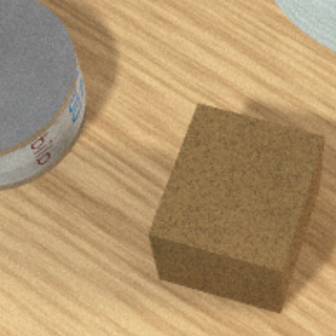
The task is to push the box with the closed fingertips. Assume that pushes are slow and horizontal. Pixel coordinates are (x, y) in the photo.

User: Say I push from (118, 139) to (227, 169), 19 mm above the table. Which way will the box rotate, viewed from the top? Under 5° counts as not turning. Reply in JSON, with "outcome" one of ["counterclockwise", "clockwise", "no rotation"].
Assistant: {"outcome": "clockwise"}
